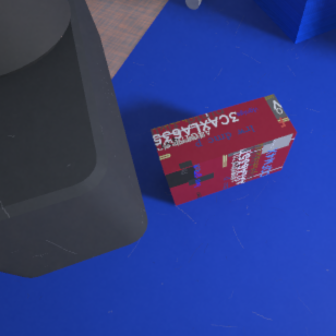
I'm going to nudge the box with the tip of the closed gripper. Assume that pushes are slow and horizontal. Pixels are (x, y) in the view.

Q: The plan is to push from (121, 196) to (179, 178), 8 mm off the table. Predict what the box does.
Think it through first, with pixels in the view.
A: In the view, it goes mostly right.
The center of mass is at (223, 151). Projected to the push's height, it's at (222, 164).
The push's line passes through the center of mass.
Pushing right, through the center of mass, slides it with almost no turn.
Answer: It slides along with almost no turn.
